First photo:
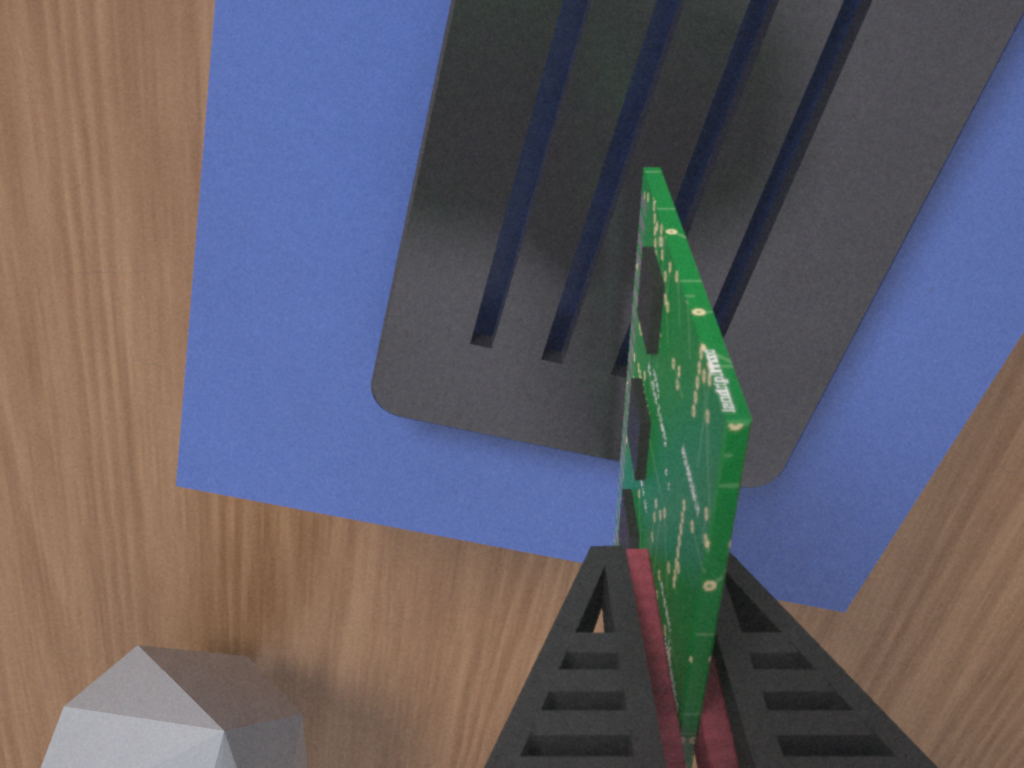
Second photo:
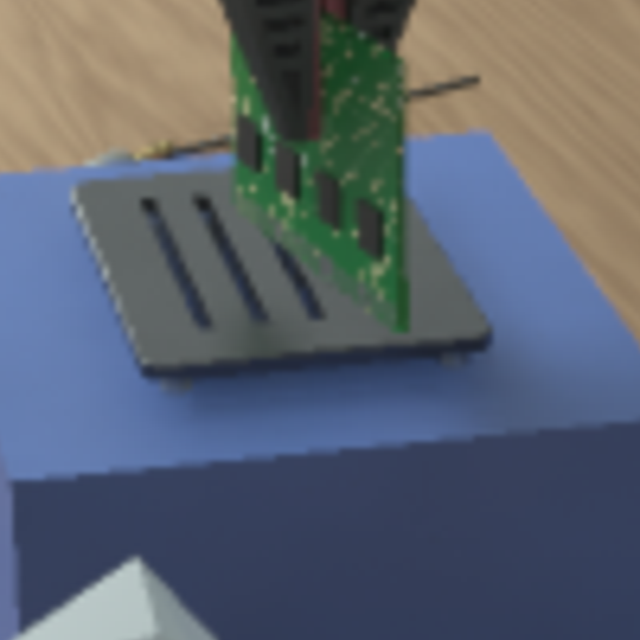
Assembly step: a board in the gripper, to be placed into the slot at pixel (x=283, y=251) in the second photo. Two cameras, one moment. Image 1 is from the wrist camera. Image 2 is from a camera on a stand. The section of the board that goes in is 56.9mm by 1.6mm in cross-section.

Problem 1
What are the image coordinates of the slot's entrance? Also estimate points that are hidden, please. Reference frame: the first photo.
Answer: (708, 148)
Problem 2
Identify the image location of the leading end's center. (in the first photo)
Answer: (631, 409)
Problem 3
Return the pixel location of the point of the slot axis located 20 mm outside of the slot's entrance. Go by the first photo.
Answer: (749, 228)
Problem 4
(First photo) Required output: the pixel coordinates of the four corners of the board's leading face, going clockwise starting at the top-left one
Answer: (642, 175), (659, 175), (622, 585), (609, 585)
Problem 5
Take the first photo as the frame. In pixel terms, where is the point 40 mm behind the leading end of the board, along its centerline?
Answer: (686, 708)
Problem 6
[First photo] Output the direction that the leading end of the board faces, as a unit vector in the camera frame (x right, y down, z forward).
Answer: [0.00, -0.55, 0.83]
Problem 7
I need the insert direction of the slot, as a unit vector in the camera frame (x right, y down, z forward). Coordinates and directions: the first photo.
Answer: [0.00, -0.55, 0.84]
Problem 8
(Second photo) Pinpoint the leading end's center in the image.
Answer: (318, 270)
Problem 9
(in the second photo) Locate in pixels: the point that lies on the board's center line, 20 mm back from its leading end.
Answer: (316, 144)
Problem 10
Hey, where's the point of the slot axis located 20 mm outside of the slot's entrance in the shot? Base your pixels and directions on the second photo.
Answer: (280, 131)
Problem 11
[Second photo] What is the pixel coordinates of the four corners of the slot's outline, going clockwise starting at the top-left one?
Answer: (242, 190), (258, 189), (327, 317), (310, 319)
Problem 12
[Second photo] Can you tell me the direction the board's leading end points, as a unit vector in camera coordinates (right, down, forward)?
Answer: [0.03, 0.91, 0.42]
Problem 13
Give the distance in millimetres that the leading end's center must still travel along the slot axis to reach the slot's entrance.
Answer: 8 mm
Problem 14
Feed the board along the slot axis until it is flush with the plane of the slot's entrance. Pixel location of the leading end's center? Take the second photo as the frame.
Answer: (319, 317)
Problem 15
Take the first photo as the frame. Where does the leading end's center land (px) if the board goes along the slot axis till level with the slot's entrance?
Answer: (624, 373)
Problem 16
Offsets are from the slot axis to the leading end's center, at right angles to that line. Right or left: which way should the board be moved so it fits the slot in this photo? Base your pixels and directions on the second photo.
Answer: left
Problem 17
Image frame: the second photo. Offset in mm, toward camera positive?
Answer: 28 mm
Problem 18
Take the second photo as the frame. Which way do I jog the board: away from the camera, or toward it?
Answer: away
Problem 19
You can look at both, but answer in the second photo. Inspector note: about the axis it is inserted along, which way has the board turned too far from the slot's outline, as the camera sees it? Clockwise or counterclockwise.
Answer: counterclockwise
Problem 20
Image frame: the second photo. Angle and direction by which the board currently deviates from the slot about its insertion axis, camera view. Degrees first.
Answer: 14° counterclockwise
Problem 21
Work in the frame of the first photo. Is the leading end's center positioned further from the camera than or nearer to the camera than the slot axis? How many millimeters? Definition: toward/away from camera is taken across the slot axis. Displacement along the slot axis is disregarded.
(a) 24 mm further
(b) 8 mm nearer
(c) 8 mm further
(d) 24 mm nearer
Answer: a
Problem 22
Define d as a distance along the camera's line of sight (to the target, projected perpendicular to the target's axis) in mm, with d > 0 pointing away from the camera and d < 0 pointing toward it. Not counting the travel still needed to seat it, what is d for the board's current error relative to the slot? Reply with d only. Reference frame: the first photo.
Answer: 24
